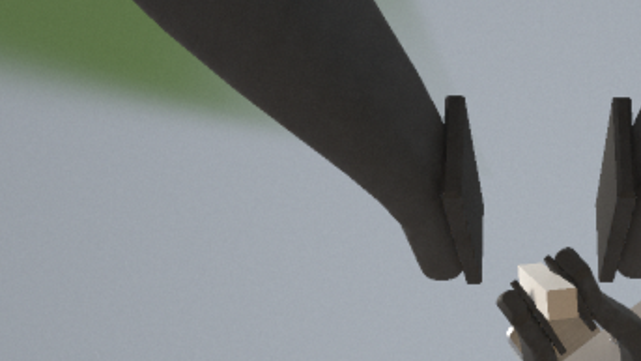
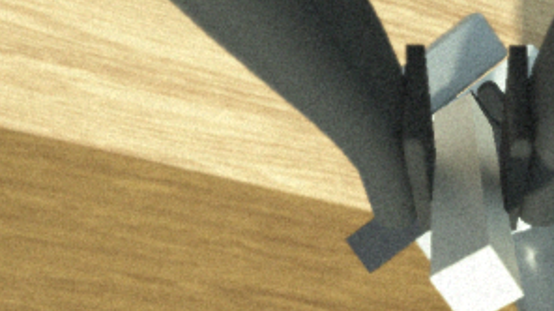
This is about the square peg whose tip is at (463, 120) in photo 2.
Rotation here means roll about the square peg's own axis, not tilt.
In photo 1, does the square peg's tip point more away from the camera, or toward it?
Toward
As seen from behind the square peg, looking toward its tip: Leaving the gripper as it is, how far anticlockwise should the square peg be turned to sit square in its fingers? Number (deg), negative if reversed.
-31
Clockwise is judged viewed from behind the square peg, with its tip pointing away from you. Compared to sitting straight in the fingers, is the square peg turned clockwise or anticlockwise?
Anticlockwise
